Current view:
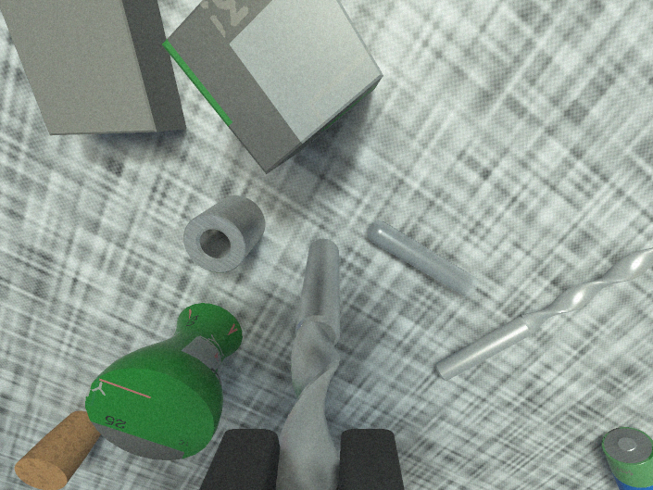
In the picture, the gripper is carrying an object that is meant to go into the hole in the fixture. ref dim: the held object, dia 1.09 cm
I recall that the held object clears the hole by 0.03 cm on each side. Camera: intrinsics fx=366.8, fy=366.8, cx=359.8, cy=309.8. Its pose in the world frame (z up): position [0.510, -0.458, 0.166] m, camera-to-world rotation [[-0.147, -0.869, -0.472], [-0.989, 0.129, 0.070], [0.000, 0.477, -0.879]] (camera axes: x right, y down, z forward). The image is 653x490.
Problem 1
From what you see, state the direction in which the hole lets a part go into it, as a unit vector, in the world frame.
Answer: [0.00, 0.00, -1.00]

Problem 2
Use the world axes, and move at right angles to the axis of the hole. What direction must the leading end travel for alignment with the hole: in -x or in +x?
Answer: +x

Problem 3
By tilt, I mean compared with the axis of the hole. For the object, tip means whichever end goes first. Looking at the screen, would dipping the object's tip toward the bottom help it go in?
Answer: Yes

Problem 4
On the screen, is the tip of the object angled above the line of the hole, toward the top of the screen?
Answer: Yes

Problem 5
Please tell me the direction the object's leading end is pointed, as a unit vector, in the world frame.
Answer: [0.07, 0.04, -1.00]

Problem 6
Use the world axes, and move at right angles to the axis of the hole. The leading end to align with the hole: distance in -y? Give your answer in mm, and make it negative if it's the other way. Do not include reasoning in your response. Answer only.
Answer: -41.1

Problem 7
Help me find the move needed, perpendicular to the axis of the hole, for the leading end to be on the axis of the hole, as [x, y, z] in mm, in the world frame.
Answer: [6.6, 41.1, 0.0]

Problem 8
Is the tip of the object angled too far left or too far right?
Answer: Too far left

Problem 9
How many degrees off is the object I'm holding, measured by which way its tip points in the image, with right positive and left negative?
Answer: -3°

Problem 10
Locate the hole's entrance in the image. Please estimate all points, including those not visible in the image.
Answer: (214, 244)

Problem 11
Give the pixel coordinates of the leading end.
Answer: (323, 251)

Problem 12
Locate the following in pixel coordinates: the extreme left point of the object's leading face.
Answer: (311, 252)

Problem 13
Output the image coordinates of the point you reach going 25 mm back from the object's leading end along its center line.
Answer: (321, 284)

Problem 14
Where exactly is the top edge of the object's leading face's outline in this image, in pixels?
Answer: (323, 240)

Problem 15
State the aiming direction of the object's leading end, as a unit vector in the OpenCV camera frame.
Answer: [-0.05, -0.53, 0.85]

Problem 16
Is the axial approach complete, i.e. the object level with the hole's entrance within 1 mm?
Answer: no

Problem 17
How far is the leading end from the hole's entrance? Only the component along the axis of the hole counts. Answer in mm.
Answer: 6.5 mm

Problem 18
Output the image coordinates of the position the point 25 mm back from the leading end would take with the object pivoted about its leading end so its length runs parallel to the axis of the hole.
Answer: (316, 280)

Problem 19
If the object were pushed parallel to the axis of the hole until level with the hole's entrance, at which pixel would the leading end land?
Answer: (325, 246)
